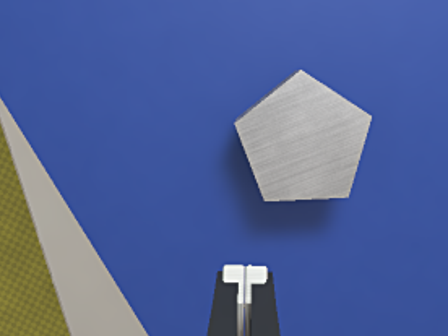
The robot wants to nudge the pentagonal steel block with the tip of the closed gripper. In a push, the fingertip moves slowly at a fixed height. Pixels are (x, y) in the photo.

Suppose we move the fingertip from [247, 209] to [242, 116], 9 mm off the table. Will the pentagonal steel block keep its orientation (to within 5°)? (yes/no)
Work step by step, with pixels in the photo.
In the photo, it goes mostly up.
The center of mass is at [300, 138].
The push's line passes left of the center of mass.
Pushing up, left of the center of mass, turns it clockwise.
Answer: no
